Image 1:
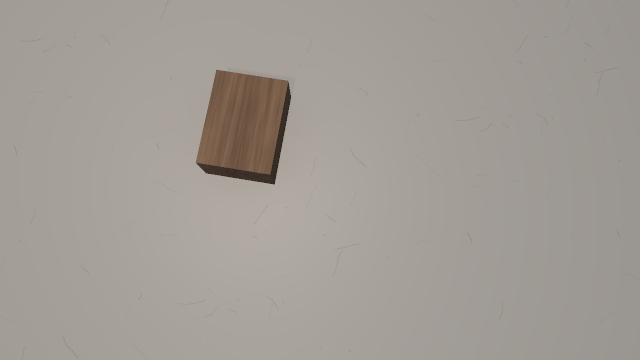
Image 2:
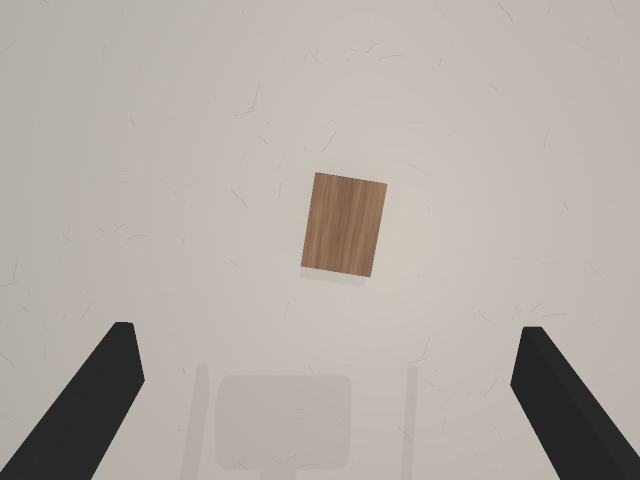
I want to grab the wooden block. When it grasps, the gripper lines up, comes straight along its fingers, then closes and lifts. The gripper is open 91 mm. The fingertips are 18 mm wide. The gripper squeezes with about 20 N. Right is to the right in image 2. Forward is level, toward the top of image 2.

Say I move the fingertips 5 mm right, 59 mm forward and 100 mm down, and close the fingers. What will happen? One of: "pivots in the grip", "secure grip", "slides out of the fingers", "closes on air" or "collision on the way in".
closes on air
